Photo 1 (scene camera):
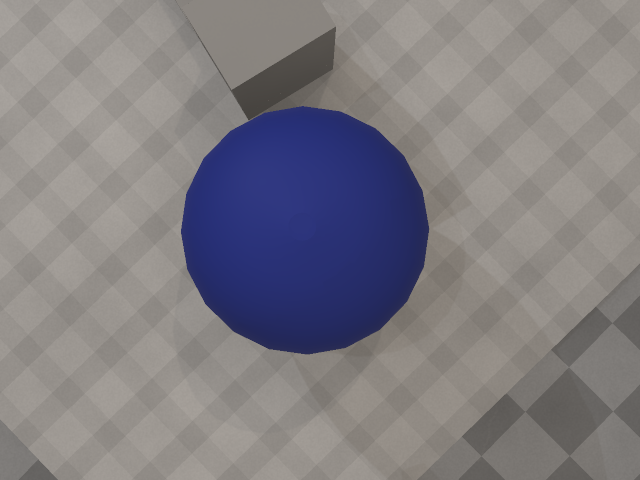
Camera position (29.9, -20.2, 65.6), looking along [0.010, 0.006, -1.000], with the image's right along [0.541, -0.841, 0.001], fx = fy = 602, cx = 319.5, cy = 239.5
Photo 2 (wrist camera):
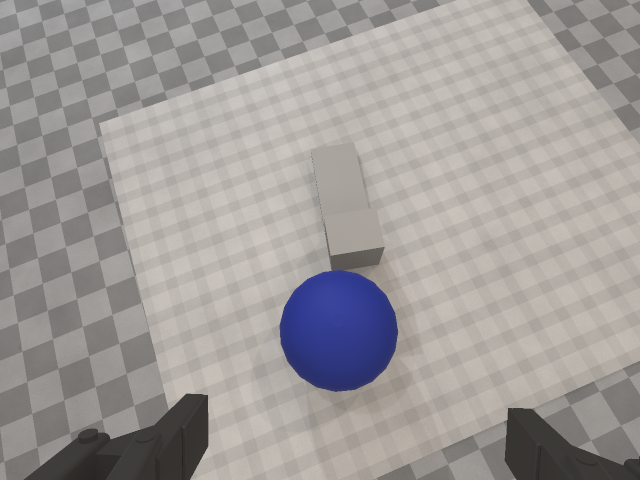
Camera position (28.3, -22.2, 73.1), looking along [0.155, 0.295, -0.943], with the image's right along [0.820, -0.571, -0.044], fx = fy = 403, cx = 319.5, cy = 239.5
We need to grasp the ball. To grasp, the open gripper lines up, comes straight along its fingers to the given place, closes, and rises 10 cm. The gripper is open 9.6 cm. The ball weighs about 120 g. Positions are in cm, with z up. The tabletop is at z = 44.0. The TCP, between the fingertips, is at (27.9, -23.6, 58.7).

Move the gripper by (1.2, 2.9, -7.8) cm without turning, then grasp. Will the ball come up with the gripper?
No.

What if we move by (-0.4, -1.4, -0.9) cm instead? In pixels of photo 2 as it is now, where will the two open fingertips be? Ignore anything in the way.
(227, 463) and (516, 478)

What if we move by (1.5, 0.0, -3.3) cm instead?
(263, 391) and (501, 401)

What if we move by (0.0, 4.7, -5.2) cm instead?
(194, 324) and (392, 330)
